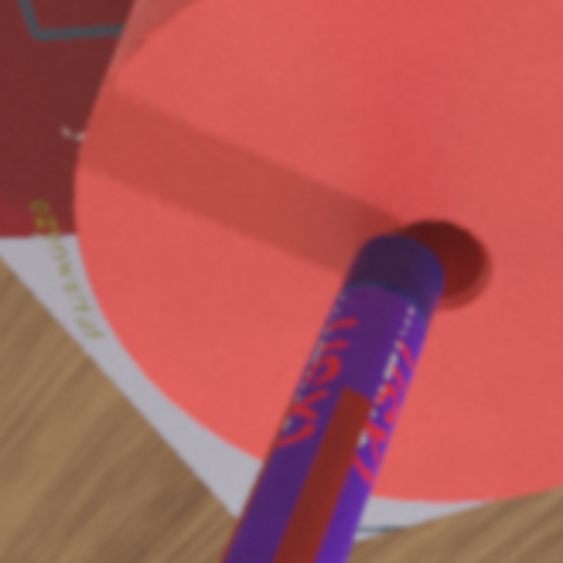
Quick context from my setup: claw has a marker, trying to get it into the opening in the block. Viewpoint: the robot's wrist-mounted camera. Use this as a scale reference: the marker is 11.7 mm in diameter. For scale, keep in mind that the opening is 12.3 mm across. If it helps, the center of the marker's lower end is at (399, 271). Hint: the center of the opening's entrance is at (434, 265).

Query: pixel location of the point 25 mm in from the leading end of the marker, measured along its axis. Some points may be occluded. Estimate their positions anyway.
(350, 395)

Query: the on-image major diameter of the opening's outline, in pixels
99

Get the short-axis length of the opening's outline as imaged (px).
78

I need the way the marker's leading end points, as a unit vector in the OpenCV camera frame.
[0.20, -0.71, 0.67]

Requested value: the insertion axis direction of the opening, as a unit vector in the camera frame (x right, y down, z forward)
[0.08, -0.79, 0.60]

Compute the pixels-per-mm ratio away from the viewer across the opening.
6.4

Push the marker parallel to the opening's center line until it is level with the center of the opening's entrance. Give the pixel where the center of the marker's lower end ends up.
(401, 259)

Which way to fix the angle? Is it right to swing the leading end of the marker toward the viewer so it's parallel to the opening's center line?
yes

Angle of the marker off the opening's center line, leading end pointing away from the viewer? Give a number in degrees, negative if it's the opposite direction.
5

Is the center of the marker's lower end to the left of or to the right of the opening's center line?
left

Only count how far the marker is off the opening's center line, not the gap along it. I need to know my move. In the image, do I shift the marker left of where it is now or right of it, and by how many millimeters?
Right of it, 4.1 mm

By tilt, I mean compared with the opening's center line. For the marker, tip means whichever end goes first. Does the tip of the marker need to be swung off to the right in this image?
No.

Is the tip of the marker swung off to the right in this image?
Yes.

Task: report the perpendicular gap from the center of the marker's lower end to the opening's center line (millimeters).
4.1
